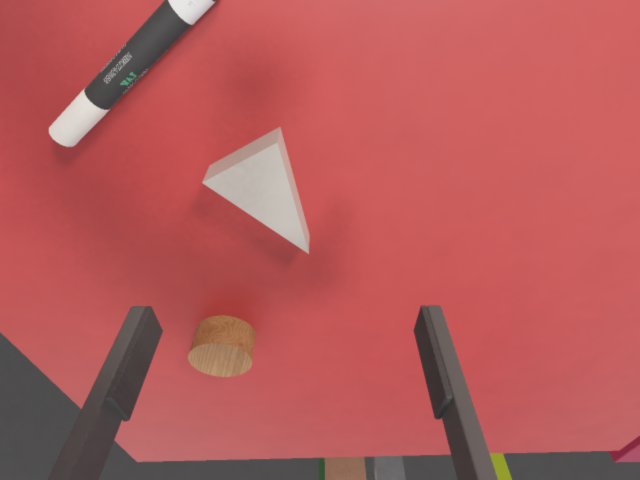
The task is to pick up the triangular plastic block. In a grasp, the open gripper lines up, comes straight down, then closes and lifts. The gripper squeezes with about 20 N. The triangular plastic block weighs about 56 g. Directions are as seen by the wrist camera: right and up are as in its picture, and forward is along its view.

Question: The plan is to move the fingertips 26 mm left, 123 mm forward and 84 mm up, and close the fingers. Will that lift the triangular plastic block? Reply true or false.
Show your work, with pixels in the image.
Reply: Open fingertips: [199, 160] and [332, 160]
Their height above the table: 2 mm
Way in: clear.
The fingers overlap it by 21 mm from their tips.
Width at the pads: 57 mm
Once gripped, the pads press on it about 5° from head-on.
Weight: about 56 g
Center of mass: [266, 188], 21 mm horizontally from the middle of where it's gripped
The pads can hold that.
Answer: true

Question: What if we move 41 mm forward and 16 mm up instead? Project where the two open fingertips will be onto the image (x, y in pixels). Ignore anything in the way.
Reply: [197, 264] and [393, 264]

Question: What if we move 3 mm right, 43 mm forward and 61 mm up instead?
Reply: [205, 170] and [399, 171]

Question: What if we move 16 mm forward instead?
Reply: [175, 310] and [406, 310]

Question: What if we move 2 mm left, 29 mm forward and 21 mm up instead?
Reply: [184, 256] and [395, 256]

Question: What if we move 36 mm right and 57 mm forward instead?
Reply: [278, 294] and [457, 294]

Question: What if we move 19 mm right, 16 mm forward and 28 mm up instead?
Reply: [222, 239] and [452, 239]

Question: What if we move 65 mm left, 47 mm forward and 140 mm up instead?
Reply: [68, 10] and [259, 11]

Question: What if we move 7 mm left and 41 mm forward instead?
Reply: [182, 299] and [379, 299]
